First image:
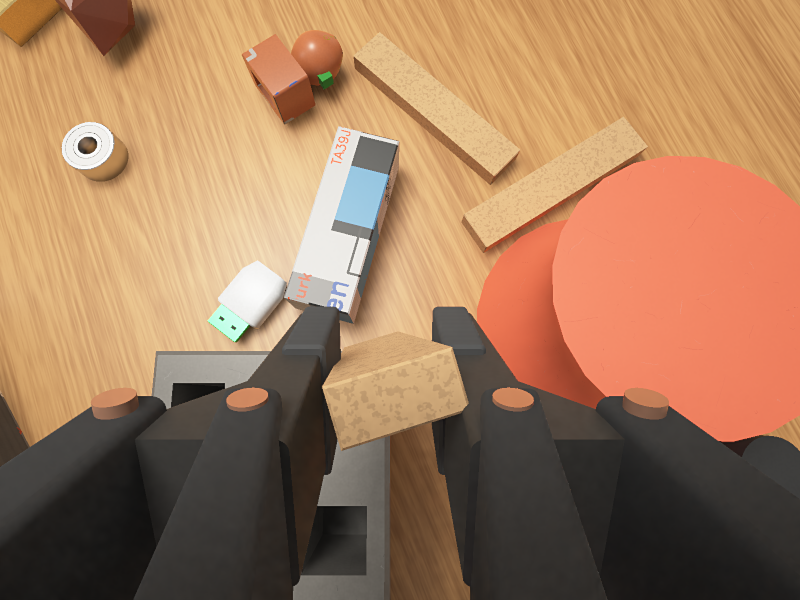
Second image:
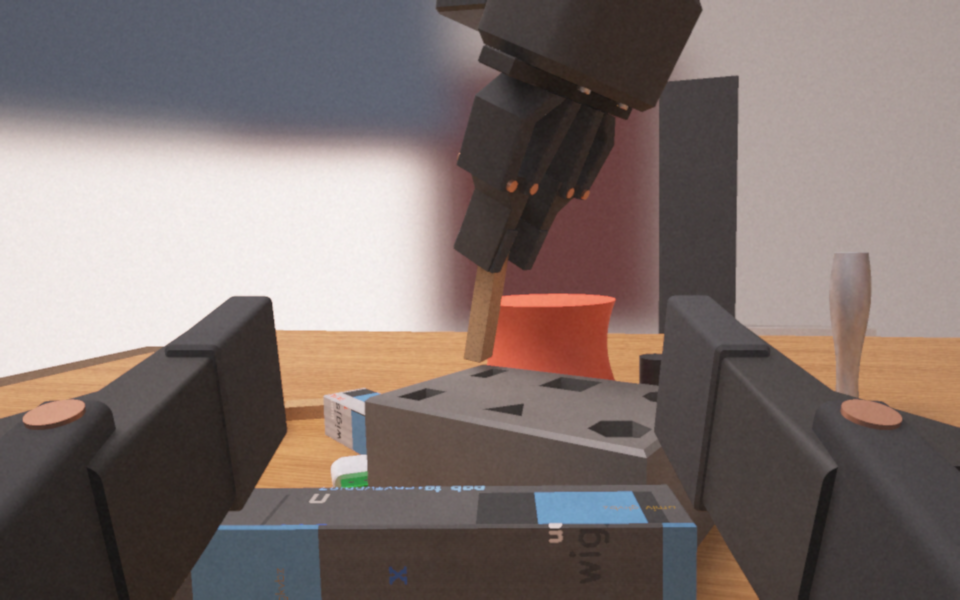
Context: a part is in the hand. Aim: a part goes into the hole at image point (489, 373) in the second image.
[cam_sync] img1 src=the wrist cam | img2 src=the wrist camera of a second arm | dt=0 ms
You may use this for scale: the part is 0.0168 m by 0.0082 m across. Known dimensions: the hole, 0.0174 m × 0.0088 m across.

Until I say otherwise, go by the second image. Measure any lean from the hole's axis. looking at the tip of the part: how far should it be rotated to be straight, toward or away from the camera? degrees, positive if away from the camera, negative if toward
-2°
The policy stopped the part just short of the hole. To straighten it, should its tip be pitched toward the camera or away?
Its tip should be pitched toward the camera.
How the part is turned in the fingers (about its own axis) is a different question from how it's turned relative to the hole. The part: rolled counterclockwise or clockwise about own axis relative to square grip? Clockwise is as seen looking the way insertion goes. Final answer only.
counterclockwise
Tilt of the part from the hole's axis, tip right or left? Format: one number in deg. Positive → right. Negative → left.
-10
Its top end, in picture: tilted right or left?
right
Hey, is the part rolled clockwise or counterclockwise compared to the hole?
counterclockwise
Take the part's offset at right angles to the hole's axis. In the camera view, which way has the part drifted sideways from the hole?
To the left
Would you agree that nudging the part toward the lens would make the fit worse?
No
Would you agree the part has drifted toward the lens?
No
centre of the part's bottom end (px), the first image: (375, 352)
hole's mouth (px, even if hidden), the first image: (337, 401)
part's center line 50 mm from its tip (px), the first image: (383, 369)
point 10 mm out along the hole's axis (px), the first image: (333, 401)
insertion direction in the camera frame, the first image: [0.00, 0.19, 0.98]
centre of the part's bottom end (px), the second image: (478, 358)
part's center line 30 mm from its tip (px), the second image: (488, 294)
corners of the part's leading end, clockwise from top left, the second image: (463, 359), (476, 353), (492, 357), (480, 363)
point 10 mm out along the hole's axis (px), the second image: (488, 350)
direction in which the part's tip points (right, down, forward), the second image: [-0.15, 0.98, 0.13]
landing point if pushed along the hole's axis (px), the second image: (478, 365)
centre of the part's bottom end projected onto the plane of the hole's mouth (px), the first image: (375, 353)
